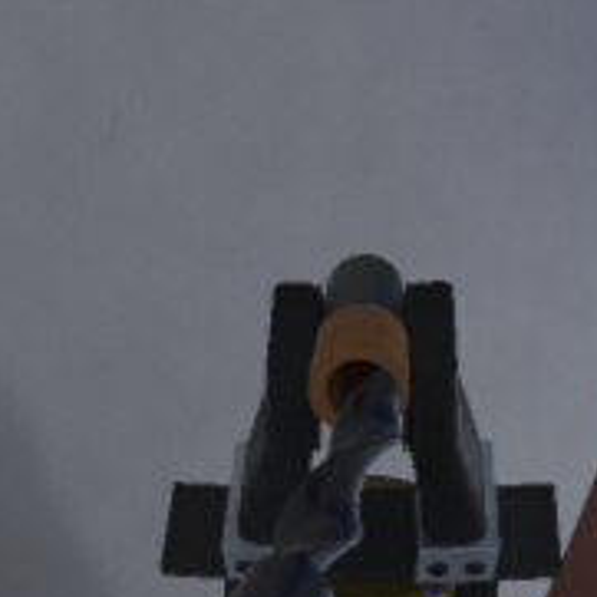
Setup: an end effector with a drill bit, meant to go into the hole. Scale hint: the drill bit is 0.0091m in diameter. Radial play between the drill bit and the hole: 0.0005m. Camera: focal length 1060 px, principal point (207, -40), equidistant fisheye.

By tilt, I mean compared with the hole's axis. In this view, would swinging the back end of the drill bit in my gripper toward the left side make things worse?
Yes
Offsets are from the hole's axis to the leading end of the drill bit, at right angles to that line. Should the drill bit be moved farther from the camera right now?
Yes
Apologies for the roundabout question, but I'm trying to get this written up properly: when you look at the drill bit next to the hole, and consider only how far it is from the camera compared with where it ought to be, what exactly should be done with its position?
Move it farther from the camera
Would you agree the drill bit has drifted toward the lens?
Yes
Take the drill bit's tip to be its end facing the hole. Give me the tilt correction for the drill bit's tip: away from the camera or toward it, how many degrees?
Away from the camera, 5°
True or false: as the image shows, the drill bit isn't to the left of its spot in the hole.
True
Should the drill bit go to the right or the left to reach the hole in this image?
The left
